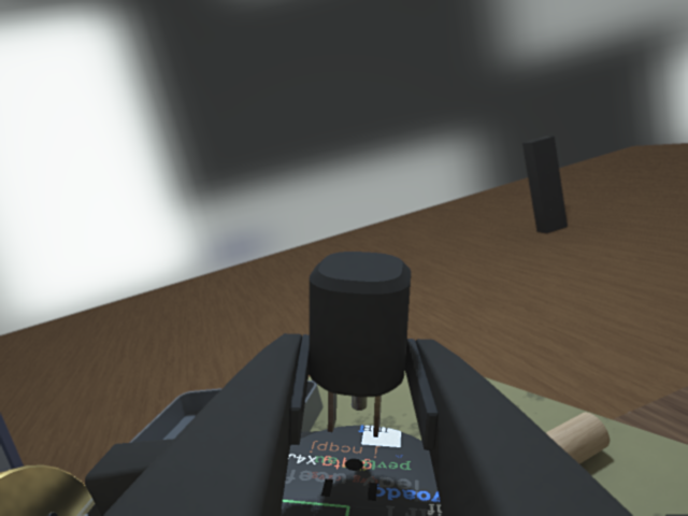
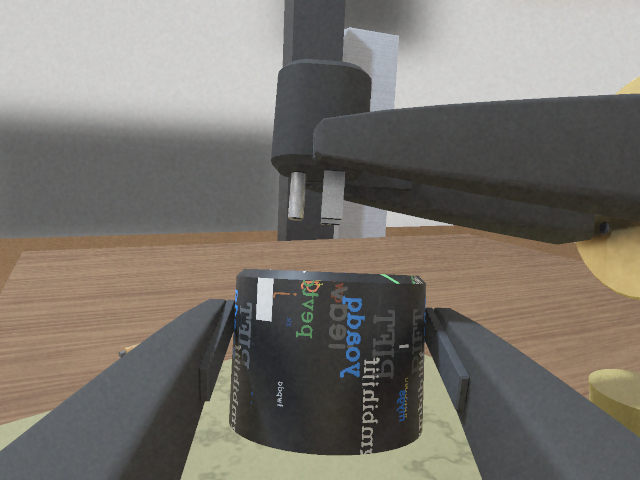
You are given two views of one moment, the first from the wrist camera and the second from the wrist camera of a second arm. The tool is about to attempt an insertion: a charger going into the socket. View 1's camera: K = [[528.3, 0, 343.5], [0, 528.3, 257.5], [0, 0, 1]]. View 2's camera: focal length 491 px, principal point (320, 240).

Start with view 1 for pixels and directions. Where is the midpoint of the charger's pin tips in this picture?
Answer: (356, 418)
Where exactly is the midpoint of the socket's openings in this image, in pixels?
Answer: (351, 477)
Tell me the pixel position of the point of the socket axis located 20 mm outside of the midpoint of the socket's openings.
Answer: (352, 416)
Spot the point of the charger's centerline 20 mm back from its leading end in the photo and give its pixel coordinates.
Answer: (358, 356)
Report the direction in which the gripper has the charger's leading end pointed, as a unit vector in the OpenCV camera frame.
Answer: [-0.02, 0.95, 0.30]
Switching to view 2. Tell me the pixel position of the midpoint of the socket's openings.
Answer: (331, 272)
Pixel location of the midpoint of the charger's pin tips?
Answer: (314, 221)
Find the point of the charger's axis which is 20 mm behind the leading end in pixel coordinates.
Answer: (319, 158)
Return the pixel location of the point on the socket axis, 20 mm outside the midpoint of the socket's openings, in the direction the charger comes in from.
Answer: (334, 207)
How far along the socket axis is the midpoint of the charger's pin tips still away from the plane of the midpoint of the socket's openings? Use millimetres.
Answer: 15.6 mm
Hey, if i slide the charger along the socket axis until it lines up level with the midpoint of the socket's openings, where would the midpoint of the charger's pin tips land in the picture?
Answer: (312, 271)
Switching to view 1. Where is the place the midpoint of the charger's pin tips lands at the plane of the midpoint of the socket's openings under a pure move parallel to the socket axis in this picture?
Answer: (356, 464)
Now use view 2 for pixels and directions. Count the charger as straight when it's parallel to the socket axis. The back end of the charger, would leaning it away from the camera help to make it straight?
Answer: No
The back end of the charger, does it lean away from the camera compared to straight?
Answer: Yes
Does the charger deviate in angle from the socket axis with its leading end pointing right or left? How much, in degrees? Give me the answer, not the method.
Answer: 2 deg left
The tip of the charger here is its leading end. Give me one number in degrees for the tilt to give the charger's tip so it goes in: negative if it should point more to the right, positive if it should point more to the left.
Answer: -2°
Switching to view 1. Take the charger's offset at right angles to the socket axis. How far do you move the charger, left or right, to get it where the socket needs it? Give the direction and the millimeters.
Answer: 1.2 mm left
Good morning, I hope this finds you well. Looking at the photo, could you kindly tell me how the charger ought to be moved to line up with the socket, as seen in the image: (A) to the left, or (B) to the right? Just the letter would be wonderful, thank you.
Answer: A
